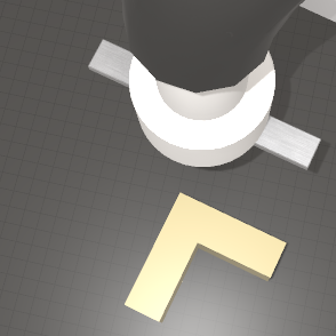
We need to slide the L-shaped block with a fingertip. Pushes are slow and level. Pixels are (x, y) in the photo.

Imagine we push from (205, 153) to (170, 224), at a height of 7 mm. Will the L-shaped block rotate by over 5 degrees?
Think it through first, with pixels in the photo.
In the photo, it goes mostly down.
The center of mass is at (198, 253).
The push's line passes left of the center of mass.
Pushing down, left of the center of mass, turns it counterclockwise.
Answer: Yes.
